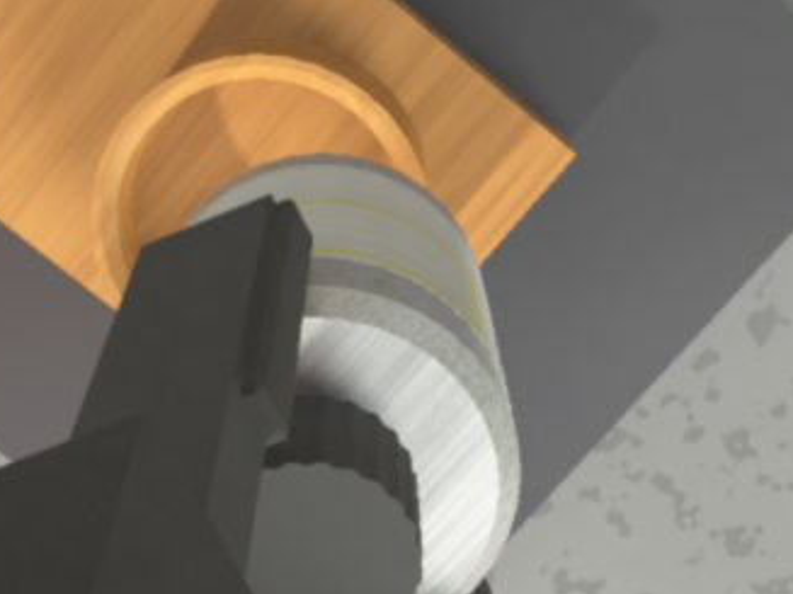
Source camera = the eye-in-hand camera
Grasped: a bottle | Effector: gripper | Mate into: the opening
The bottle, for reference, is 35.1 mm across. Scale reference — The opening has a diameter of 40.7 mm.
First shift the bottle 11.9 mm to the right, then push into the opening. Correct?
No. That move goes the wrong way. Swing the bottle's back end 3° to the left and 5° toward the top of the picture, pivoting on its leading end. Move the bottle 11.9 mm to the left. Then guide it straight in.
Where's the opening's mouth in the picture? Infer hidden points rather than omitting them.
x=260, y=226
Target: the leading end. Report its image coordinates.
x=324, y=300
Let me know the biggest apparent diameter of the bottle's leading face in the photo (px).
279
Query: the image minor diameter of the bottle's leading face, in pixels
259
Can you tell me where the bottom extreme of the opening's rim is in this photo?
x=262, y=365
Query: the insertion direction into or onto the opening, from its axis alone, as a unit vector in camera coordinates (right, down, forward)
[0.04, -0.23, 0.97]
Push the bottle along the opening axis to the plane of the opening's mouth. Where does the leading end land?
x=345, y=217
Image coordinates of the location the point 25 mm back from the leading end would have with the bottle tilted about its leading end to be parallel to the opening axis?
x=305, y=371
